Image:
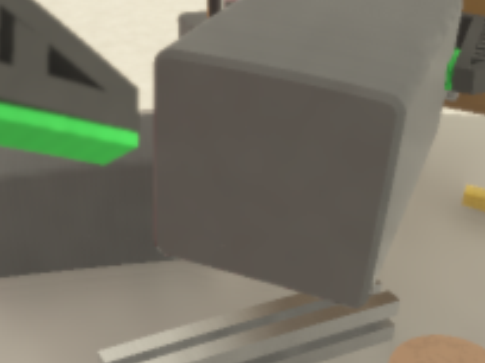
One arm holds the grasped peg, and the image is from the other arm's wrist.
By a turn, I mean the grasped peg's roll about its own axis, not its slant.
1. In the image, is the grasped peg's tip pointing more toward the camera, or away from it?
Toward
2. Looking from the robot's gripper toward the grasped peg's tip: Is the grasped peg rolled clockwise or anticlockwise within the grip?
Anticlockwise
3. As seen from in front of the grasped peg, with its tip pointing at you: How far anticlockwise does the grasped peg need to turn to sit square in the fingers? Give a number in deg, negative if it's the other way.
6
